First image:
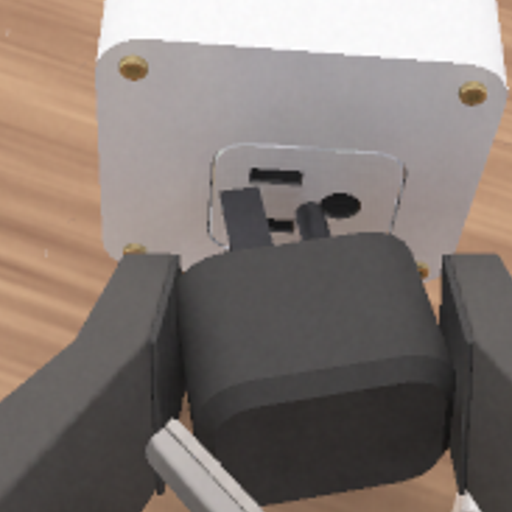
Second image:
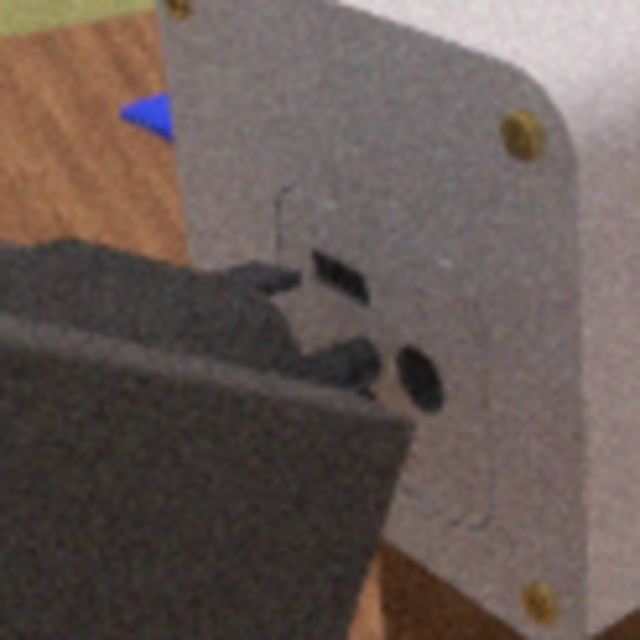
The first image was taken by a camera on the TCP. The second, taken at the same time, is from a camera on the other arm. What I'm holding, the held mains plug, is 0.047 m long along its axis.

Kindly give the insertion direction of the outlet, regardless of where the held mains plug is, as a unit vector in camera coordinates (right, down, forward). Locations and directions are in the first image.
[0.00, -0.80, 0.60]

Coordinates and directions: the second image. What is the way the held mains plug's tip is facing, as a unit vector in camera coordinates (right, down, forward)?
[0.65, -0.17, 0.74]

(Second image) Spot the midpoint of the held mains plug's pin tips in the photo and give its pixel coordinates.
(320, 347)

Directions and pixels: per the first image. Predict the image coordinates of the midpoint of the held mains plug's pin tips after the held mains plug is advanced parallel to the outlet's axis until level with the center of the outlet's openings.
(273, 201)

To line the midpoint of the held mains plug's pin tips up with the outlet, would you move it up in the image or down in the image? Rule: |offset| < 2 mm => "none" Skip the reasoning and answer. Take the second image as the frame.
Down

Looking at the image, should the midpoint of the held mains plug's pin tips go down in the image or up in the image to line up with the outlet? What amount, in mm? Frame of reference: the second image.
Down, 3 mm

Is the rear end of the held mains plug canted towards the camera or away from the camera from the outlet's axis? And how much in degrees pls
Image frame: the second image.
Towards, 15°

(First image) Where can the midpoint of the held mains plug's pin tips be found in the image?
(272, 216)

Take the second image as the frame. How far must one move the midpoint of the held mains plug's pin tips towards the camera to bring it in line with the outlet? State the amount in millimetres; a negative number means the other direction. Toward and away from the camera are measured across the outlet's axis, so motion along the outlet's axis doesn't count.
4

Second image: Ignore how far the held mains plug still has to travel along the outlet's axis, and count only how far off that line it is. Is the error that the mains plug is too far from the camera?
Yes

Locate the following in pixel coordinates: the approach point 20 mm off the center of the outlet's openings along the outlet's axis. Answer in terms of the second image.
(200, 441)

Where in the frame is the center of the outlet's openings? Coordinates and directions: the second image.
(379, 356)

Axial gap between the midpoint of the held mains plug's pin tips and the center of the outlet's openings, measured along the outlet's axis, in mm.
3 mm

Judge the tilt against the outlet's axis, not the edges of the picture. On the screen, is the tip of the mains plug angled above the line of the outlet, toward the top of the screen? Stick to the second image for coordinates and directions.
No

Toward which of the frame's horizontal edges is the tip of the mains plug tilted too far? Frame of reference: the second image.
Toward the bottom edge

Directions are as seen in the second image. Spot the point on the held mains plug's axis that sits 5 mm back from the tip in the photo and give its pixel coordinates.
(283, 360)

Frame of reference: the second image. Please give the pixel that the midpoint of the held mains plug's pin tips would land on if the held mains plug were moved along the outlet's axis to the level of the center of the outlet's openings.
(345, 335)

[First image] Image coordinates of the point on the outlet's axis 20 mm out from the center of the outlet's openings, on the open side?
(303, 307)

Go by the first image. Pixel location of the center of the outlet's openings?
(304, 203)

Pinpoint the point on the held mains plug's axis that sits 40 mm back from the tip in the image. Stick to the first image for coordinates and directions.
(322, 408)

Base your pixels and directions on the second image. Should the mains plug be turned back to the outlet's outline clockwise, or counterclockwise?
clockwise

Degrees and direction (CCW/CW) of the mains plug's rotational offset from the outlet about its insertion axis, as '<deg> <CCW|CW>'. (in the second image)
6 CCW

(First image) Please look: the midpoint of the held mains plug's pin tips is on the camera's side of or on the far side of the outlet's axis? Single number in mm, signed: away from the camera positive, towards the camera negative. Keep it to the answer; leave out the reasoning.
-1
